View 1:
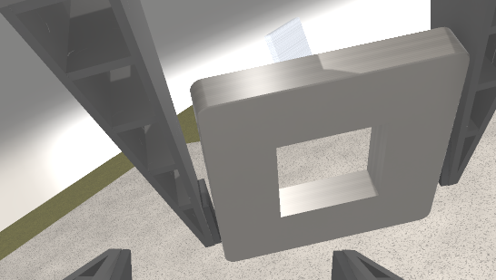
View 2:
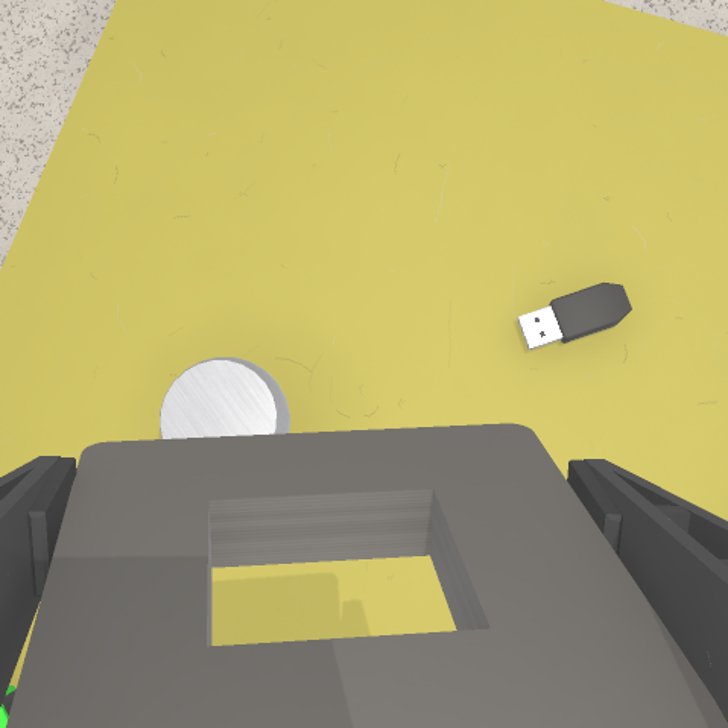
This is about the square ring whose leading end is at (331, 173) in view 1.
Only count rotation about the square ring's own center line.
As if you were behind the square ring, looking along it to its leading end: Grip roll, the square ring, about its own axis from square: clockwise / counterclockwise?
counterclockwise

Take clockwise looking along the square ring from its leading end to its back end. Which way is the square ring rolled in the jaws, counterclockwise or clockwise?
clockwise

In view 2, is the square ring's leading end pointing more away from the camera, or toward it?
away

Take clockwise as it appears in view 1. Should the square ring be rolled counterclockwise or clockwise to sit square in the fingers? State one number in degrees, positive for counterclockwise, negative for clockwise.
+4

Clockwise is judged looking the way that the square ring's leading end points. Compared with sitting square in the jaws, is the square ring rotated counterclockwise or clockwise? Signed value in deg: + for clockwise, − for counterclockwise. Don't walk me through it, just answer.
-4
